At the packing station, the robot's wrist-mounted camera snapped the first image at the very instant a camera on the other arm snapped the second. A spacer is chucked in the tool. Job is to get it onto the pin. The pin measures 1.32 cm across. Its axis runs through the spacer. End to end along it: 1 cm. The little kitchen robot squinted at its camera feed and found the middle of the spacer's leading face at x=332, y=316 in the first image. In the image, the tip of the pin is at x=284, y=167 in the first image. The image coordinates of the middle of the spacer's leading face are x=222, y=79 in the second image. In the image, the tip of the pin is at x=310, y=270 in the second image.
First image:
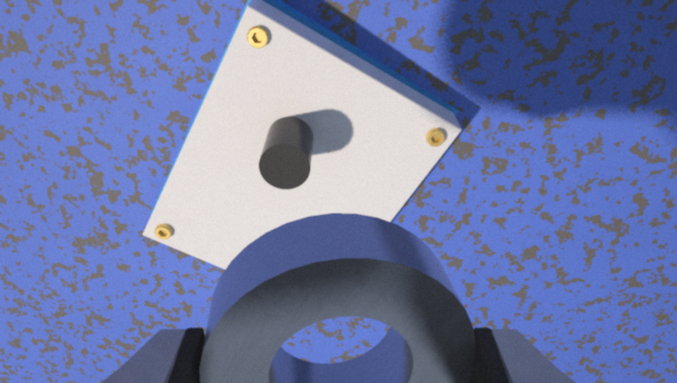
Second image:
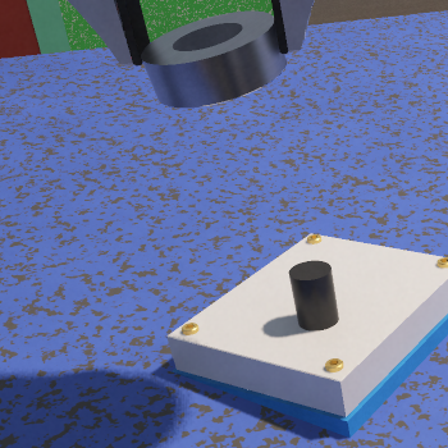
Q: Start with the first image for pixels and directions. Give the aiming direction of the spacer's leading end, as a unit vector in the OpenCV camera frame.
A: [-0.12, -0.44, 0.89]

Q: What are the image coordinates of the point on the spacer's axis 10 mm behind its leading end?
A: x=341, y=370

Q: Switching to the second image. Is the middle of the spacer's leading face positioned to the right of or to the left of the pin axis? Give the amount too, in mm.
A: left, 14.0 mm

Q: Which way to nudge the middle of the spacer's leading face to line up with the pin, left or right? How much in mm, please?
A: right, 14.0 mm

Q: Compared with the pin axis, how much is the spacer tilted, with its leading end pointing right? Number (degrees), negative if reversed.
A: 7.8

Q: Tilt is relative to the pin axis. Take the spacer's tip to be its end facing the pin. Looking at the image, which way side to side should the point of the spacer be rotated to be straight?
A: Left

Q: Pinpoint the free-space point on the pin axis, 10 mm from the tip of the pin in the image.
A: x=304, y=239

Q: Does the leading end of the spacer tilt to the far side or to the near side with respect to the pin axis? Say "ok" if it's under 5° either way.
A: ok

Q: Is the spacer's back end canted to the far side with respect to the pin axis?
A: no

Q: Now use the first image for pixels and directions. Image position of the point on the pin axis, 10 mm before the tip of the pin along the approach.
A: x=280, y=187

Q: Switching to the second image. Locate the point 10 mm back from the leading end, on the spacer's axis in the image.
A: x=208, y=38

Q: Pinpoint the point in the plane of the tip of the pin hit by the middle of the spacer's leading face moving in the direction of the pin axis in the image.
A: x=265, y=284

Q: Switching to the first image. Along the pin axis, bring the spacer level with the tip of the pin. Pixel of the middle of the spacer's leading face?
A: x=335, y=141

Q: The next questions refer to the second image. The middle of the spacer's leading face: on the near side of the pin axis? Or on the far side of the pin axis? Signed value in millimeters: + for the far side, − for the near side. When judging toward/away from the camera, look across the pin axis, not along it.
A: -4.8

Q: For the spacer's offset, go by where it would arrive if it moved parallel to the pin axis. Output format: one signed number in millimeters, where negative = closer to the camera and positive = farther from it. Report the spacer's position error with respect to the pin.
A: -4.8
